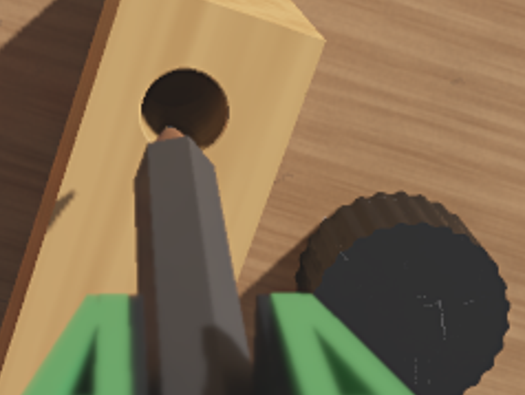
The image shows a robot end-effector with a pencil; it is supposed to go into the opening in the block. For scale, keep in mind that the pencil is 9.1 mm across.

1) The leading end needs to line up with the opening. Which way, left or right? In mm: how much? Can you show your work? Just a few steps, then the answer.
Leading end at [169, 129], opening at [183, 113]
Gap along the axis ≈ 10.8 mm
Pushed straight in, it lands at [166, 111]
Its miss has a component of 17.5 px left
Scale that way ≈ 7.84 px/mm
Offset = 17.5 / 7.84 = 2.2 mm
=> right, 2.2 mm
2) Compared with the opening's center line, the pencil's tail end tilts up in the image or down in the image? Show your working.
Leading end at [169, 129]
50 mm back along its center line: [185, 286]
If it were straight, that would be at [188, 239]
The difference has a component of 47.3 px down in the image
At about 10.5 px/mm, that's 47.3 / 10.5 = 4.5 mm
Its tail end leans asin(4.5 / 50) = 5° that way, so its leading end points up in the image
=> down
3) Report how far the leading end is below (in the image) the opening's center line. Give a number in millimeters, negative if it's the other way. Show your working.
Leading end at [169, 129], opening at [183, 113]
Gap along the axis ≈ 10.8 mm
Pushed straight in, it lands at [166, 111]
Its miss has a component of 1.2 px up in the image
Scale that way ≈ 7.81 px/mm
Offset = 1.2 / 7.81 = 0.2 mm
=> -0.2
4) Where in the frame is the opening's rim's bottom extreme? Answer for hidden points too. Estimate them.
[183, 155]
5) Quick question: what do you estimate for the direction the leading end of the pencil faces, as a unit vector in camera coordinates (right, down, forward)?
[0.00, -0.43, 0.90]
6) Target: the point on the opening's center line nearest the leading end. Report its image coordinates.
[187, 130]
